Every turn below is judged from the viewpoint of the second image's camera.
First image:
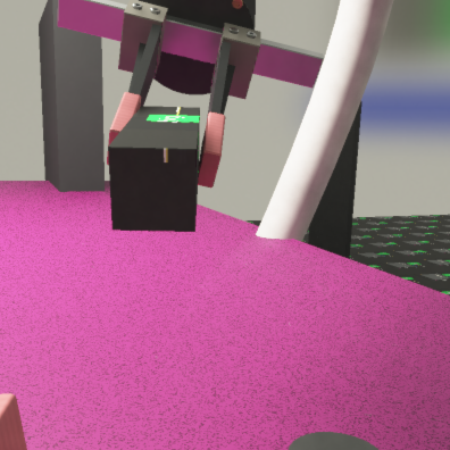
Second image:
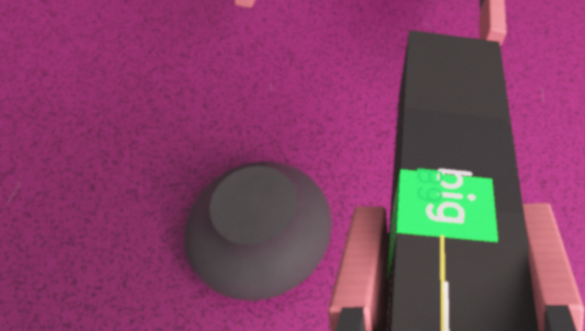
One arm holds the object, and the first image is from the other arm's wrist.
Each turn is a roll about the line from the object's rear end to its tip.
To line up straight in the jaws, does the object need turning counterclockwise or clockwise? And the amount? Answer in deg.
11.3° counterclockwise
